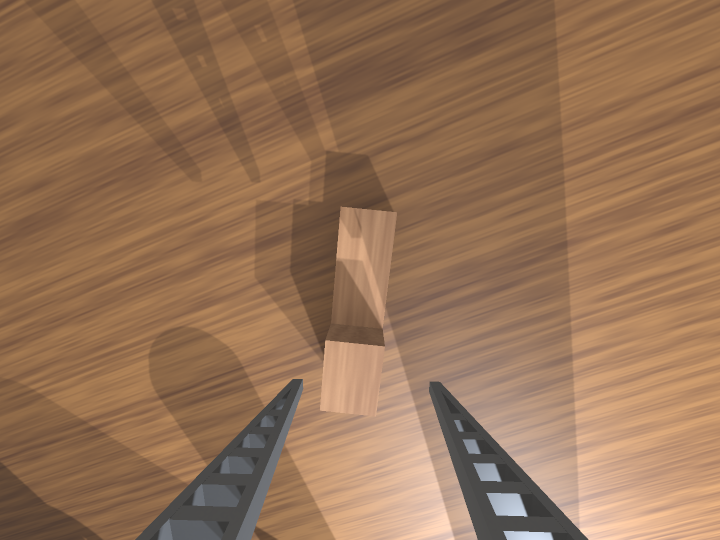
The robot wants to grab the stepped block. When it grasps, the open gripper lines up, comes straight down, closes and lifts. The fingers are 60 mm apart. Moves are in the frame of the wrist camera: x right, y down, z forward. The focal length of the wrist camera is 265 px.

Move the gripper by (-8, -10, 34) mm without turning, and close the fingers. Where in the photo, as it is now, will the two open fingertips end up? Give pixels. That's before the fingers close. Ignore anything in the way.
(300, 342) and (400, 344)

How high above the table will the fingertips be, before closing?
18 mm

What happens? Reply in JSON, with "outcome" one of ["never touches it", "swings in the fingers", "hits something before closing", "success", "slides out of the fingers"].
{"outcome": "success"}

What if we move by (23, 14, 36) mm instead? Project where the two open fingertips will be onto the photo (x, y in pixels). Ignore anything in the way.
(352, 382) and (451, 383)

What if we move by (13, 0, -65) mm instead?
(297, 504) and (560, 512)

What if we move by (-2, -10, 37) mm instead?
(313, 341) and (410, 342)

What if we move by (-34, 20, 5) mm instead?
(236, 420) and (357, 422)

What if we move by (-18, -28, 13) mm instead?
(273, 320) and (387, 321)

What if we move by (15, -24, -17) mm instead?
(330, 344) and (476, 346)

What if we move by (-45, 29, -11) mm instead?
(195, 462) and (332, 466)

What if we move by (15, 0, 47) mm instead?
(341, 352) and (432, 354)
